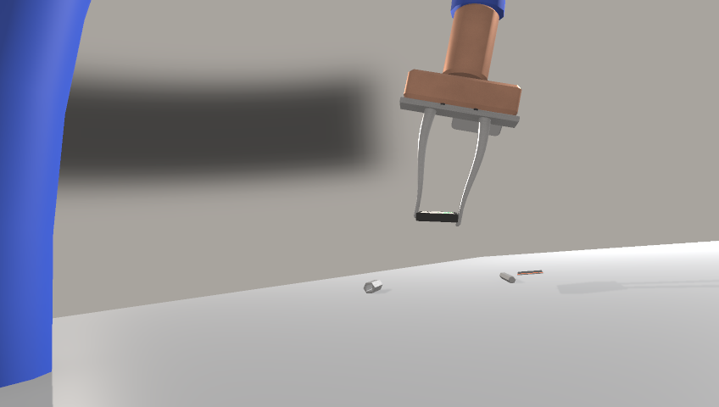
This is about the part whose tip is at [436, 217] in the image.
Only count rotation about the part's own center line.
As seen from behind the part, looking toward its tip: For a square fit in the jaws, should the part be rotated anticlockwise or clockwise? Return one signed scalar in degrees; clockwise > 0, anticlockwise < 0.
-9
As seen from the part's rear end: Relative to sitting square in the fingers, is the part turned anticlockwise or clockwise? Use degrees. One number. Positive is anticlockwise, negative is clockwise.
-9
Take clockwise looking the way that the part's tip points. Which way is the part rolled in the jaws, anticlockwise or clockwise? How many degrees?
9° clockwise
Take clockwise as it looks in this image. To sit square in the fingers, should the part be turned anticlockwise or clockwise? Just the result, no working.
clockwise
